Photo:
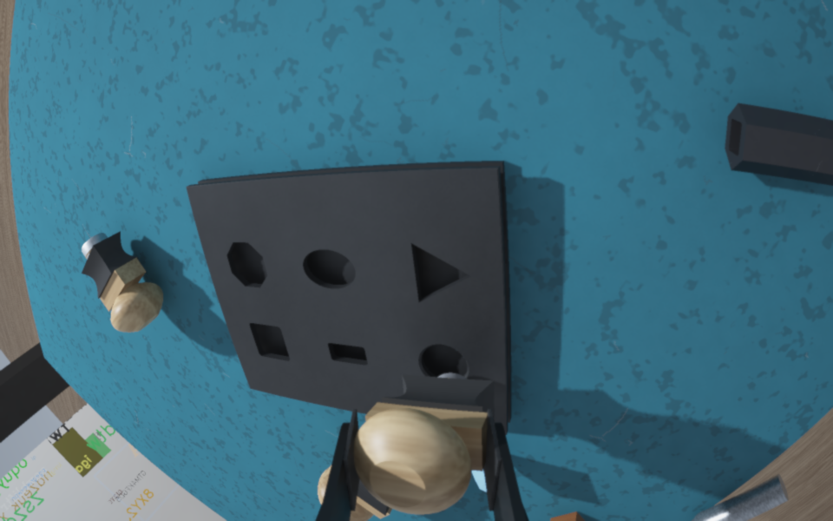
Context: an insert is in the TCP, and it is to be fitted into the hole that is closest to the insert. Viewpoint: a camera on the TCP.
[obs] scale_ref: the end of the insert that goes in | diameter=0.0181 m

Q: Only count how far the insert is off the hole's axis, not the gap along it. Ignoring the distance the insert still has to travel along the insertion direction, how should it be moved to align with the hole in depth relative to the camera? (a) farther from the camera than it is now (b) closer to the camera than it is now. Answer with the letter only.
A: b
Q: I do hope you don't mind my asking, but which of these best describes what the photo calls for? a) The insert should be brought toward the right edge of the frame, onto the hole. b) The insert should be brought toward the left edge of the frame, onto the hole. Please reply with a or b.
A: b
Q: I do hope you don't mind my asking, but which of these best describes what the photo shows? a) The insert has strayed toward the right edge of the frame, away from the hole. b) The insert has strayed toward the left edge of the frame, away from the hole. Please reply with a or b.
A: a
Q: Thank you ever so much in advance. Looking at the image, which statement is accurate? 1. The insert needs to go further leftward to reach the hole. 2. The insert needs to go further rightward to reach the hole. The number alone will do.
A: 1
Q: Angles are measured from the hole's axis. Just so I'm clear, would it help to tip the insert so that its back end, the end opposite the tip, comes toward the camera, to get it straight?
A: No
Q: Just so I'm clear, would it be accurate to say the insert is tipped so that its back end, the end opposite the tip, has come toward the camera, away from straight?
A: Yes
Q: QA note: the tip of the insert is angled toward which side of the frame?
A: Right
